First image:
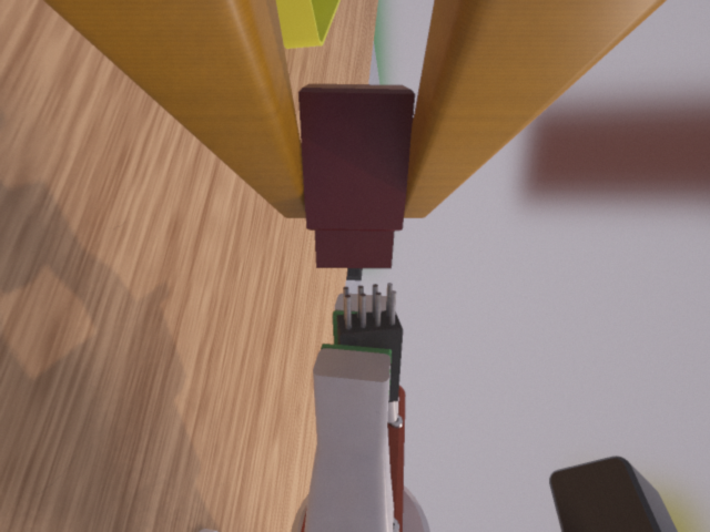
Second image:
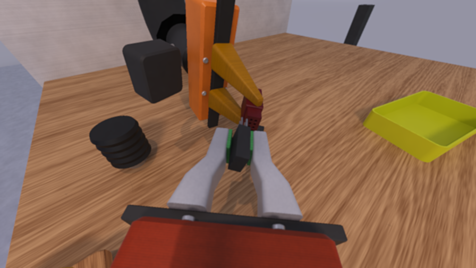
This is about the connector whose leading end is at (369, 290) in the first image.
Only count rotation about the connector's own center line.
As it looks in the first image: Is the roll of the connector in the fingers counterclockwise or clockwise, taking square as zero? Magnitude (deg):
Counterclockwise, 17°
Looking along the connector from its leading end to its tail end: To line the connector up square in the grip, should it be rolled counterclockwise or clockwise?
Clockwise
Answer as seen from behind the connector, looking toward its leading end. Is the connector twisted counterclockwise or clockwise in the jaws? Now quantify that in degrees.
Clockwise, 17°
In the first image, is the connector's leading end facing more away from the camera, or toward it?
Toward
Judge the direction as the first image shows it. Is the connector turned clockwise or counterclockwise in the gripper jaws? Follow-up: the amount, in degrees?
Counterclockwise, 17°
